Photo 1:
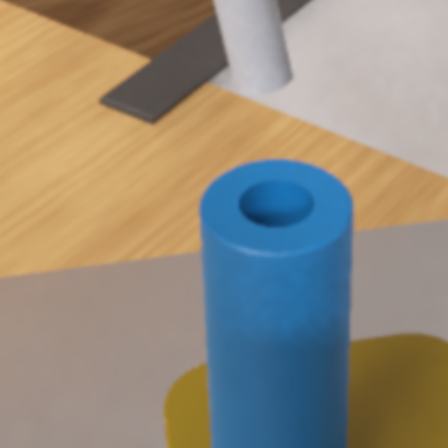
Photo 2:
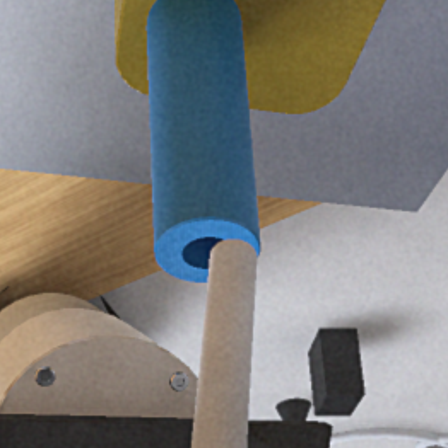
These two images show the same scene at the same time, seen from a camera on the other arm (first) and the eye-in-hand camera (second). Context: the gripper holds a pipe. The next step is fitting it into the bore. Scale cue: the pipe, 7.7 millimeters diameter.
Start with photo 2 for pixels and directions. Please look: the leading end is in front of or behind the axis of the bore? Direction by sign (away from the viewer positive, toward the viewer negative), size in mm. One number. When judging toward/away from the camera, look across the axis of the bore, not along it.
-11.9
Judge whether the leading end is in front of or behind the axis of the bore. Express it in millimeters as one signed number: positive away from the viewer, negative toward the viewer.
-11.9
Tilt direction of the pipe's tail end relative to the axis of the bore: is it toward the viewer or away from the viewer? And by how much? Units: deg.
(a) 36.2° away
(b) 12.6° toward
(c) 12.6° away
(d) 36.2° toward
b
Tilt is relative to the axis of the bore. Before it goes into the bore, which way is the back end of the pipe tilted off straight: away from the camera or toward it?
The back end is tilted 12.6° toward the camera.
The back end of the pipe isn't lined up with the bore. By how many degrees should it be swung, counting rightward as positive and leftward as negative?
+6.2°
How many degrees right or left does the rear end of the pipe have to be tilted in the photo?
6.2° right.
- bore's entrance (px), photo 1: [276, 203]
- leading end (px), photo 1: [264, 81]
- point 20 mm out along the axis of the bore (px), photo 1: [274, 67]
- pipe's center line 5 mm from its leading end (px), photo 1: [256, 46]
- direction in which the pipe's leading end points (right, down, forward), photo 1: [0.21, 0.90, 0.39]
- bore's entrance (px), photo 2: [207, 253]
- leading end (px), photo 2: [233, 257]
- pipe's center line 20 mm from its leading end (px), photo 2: [226, 350]
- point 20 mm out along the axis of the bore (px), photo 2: [213, 350]
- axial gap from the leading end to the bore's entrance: 9.9 mm
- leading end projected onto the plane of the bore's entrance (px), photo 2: [230, 207]
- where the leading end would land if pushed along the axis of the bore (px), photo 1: [265, 144]
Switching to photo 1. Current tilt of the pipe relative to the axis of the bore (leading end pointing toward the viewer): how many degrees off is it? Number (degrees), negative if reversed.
8.7
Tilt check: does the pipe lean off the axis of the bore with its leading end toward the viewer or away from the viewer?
toward
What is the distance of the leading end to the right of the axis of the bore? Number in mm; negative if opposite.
-1.3
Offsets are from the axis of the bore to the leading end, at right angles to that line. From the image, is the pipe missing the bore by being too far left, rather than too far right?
Yes
